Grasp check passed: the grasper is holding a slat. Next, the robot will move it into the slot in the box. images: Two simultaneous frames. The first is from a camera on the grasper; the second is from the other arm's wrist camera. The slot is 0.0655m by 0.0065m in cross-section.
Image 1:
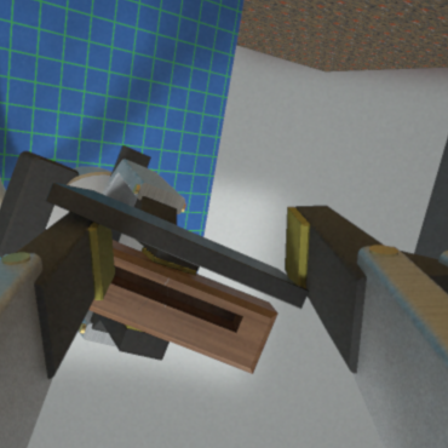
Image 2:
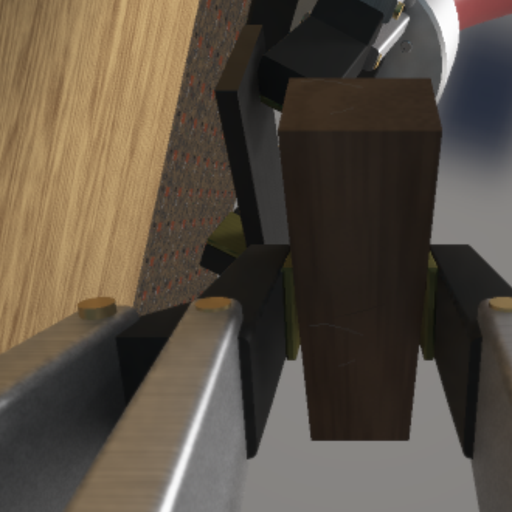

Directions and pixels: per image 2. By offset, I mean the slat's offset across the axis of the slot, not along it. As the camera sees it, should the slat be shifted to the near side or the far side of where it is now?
the near side
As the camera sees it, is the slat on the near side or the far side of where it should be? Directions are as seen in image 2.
the far side
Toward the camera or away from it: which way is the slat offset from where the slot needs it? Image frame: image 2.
Away
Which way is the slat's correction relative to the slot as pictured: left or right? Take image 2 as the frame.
Right
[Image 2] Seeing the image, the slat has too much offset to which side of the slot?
The left
